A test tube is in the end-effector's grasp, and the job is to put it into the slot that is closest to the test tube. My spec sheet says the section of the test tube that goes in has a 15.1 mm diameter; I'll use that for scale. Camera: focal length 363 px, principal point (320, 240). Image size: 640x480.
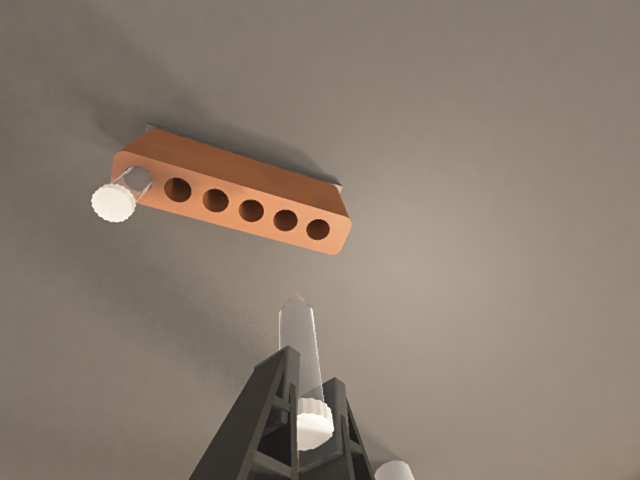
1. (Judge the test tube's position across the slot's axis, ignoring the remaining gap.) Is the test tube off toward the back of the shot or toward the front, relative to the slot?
Toward the back
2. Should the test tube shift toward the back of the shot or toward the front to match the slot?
Toward the front
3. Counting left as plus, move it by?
2.9 mm
